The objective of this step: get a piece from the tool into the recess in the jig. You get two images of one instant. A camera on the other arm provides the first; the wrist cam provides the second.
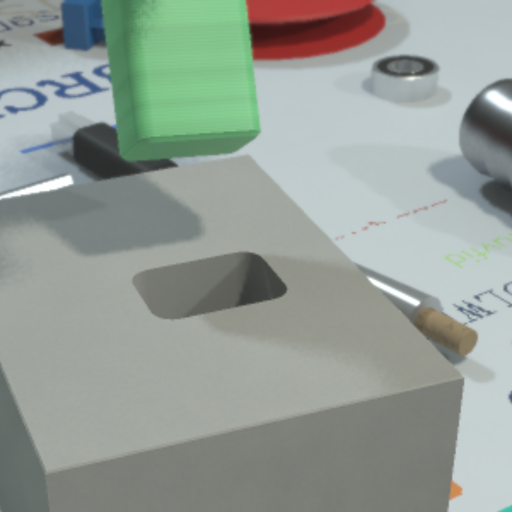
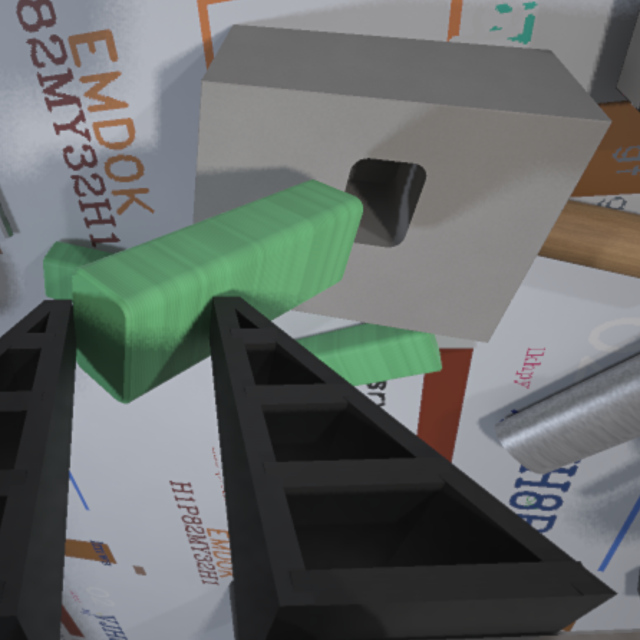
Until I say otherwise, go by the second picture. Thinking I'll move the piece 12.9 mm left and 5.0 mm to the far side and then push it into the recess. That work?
Not yet. That move goes the wrong way. Tilt the piece's back end 32° right and 15° to the far side, pivoting on its leading end. Move the piece 12.9 mm right and 5.0 mm to the far side. Then push it straight in.

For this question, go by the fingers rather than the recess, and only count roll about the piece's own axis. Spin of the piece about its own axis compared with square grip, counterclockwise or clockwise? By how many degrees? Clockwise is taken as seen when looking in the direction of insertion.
5° clockwise
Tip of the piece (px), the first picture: [190, 148]
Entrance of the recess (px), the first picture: [208, 284]
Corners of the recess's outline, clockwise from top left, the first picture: [126, 273], [255, 248], [294, 295], [158, 323]
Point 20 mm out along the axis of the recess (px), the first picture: [206, 181]
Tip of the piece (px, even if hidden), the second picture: [325, 231]
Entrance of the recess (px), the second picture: [378, 205]
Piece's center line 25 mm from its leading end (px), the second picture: [259, 262]
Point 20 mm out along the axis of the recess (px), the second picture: [381, 245]
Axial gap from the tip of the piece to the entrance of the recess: 20.1 mm
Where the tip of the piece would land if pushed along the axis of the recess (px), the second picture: [327, 192]
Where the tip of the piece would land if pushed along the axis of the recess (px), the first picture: [192, 249]
